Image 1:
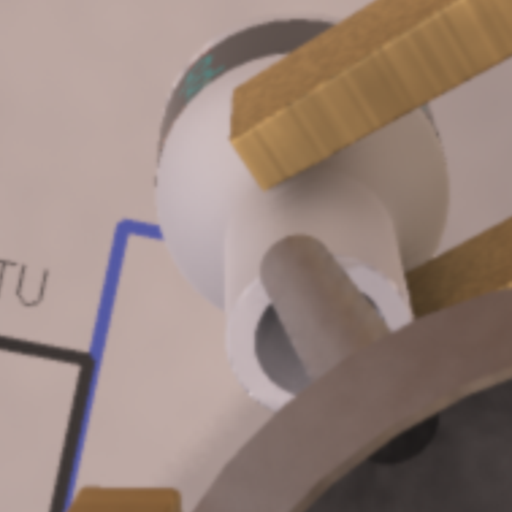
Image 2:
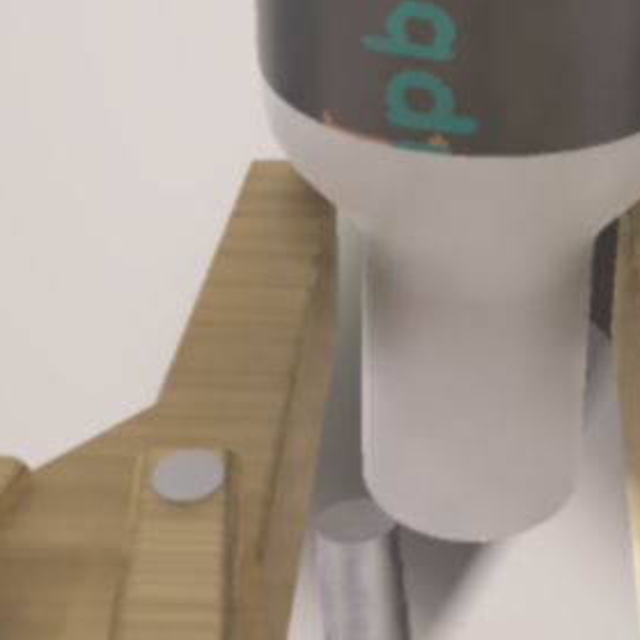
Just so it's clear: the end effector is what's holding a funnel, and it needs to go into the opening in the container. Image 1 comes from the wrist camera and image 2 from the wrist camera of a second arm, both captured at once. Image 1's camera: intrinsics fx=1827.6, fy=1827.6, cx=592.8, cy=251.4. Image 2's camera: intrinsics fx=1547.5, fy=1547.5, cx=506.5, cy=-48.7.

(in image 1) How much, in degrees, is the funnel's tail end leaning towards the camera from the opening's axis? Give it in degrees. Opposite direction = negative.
-1

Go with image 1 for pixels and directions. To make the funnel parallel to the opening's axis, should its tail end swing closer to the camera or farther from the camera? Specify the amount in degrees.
closer, 1°

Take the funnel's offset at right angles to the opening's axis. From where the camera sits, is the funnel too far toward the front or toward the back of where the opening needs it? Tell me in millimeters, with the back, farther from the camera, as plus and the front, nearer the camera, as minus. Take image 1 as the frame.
-11.4 mm

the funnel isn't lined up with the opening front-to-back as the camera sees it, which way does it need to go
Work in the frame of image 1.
back, away from the camera

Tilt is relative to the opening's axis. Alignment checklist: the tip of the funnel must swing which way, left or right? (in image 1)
right

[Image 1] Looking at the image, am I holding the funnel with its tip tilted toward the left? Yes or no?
Yes
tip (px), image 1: (296, 268)
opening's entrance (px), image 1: (321, 340)
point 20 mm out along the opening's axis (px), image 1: (331, 426)
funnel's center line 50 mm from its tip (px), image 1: (439, 493)
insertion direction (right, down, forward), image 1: [-0.19, -0.40, 0.90]
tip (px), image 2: (356, 520)
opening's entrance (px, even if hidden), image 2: (471, 466)
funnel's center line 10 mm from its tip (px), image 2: (365, 611)
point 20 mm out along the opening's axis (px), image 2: (466, 620)
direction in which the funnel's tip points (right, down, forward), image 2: [-0.07, -0.98, -0.19]
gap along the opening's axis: 4.4 mm
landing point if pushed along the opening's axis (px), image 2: (356, 484)
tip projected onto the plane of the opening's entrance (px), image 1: (294, 252)

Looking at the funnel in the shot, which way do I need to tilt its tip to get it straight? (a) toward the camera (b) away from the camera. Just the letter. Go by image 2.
a

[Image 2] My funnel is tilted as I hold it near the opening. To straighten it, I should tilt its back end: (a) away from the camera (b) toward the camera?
a
